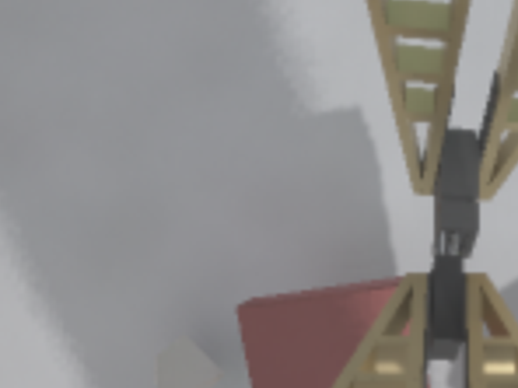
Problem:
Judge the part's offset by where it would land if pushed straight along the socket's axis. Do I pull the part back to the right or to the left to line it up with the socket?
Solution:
right
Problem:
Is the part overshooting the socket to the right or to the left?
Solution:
left
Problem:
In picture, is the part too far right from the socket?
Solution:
No
